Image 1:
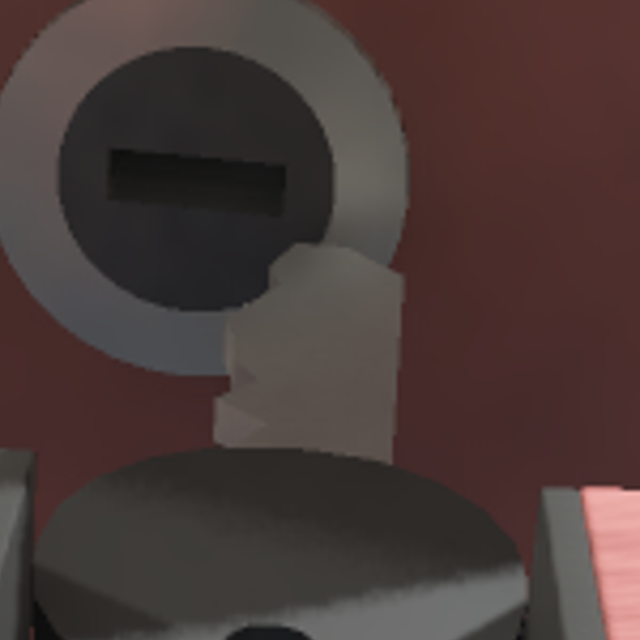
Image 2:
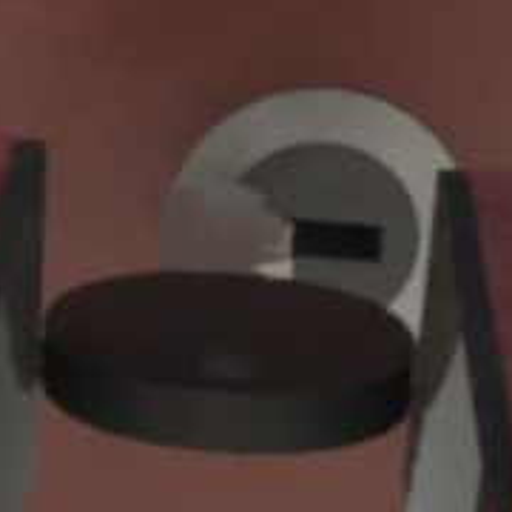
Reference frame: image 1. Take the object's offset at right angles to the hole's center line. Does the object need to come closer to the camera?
Yes.

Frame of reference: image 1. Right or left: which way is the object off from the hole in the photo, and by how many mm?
Right, 7.3 mm

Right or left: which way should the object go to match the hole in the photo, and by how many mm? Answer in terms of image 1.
Left, 7.3 mm

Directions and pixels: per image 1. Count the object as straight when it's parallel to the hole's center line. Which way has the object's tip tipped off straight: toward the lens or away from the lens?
Toward the lens, by 4°.

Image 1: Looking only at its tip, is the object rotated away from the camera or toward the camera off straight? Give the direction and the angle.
Toward the camera, 4°

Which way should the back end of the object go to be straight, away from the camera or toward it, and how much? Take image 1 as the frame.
Toward the camera, 4 degrees.
